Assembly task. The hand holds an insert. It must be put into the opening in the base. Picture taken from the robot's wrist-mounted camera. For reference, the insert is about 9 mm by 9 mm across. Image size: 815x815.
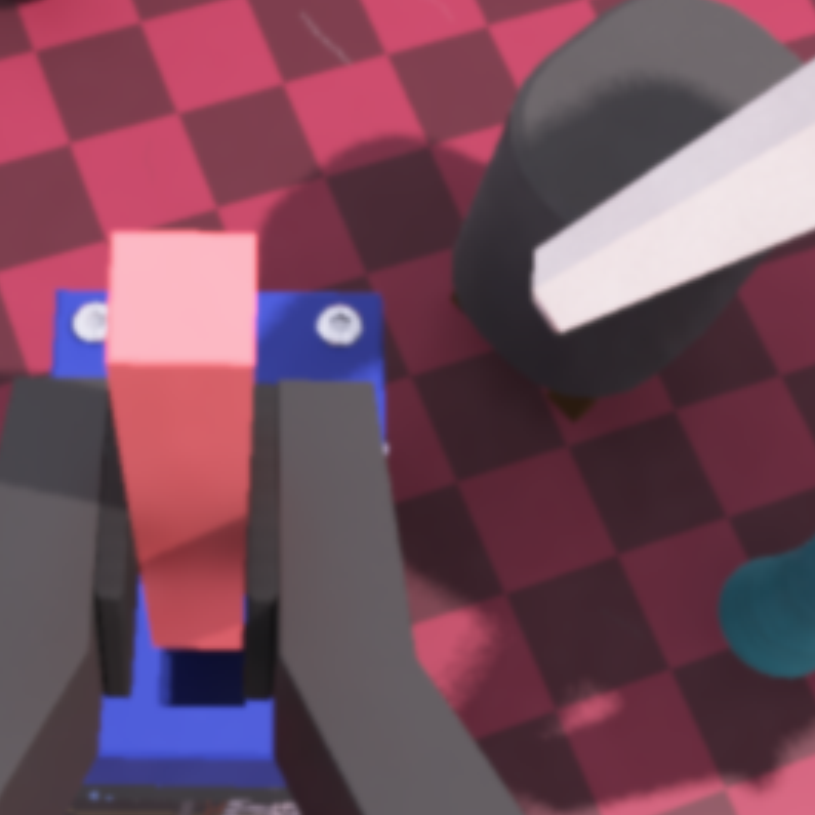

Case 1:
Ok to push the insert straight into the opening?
Yes. It's lined up and straight, so slide it straight in.

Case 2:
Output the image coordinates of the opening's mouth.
(203, 664)

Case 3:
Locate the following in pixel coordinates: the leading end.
(198, 606)

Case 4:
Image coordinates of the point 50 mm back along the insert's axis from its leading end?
(188, 420)

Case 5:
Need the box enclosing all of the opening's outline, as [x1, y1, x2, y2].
[158, 621, 247, 708]

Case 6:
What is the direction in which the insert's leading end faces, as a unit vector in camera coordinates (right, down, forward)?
[0.01, 0.33, 0.94]

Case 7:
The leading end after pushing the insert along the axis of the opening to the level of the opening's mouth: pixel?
(202, 663)
